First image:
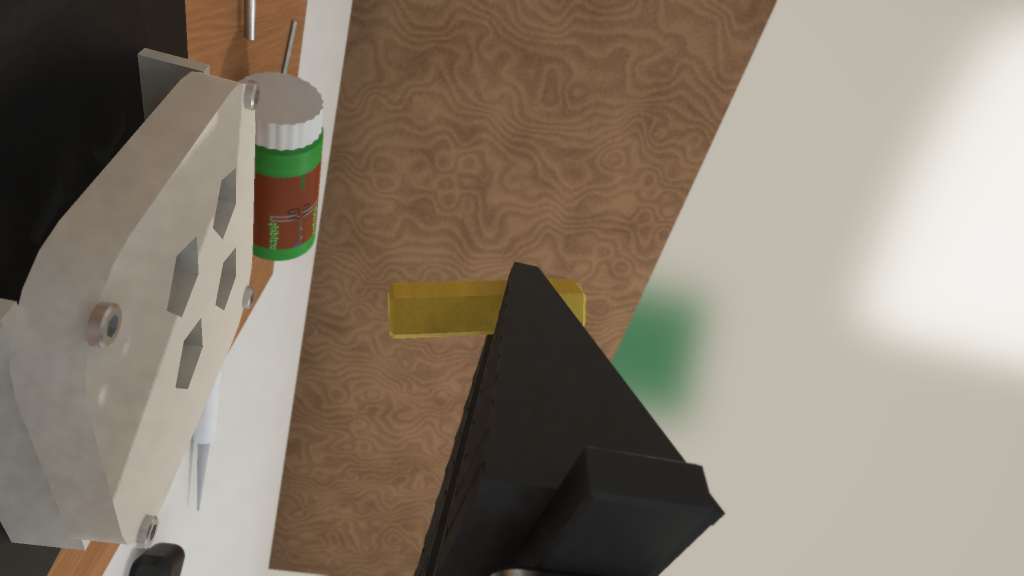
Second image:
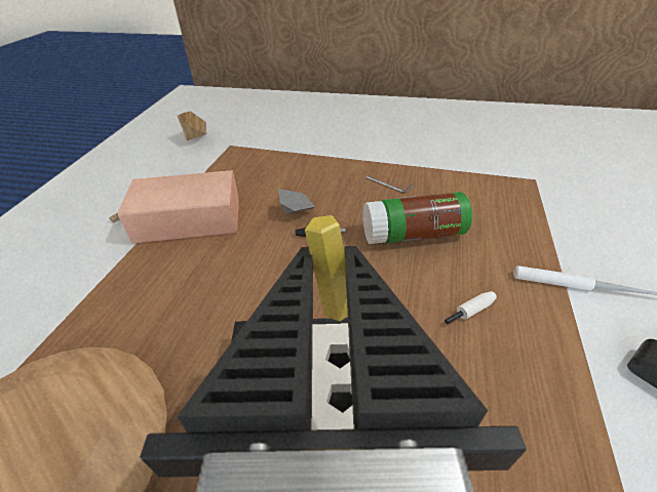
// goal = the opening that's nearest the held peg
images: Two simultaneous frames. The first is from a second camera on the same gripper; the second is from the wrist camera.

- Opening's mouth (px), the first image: (227, 280)
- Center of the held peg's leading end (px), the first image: (389, 312)
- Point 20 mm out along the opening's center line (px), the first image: (324, 299)
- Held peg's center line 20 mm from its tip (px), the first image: (478, 309)
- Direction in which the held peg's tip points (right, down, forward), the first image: [-0.97, 0.02, -0.23]
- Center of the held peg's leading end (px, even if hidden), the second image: (339, 312)
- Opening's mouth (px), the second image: (339, 354)
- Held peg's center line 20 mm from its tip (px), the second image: (332, 275)
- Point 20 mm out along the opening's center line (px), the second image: (339, 331)
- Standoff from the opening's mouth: 34.1 mm
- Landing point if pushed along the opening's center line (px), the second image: (339, 355)
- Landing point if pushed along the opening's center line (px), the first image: (227, 280)
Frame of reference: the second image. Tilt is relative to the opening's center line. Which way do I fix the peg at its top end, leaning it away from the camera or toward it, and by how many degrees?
Toward the camera, 10°
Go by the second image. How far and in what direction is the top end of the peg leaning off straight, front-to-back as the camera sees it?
10° away from the camera
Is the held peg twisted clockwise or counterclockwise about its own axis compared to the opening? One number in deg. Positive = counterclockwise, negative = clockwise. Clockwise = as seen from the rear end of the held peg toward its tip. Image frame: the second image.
-1
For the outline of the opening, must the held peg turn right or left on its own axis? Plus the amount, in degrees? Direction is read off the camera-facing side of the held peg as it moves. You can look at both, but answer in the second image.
Right, 1°
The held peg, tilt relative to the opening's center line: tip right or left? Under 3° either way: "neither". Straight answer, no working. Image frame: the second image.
Right
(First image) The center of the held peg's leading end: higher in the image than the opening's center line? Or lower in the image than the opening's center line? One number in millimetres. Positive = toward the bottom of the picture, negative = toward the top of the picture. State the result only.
0.1
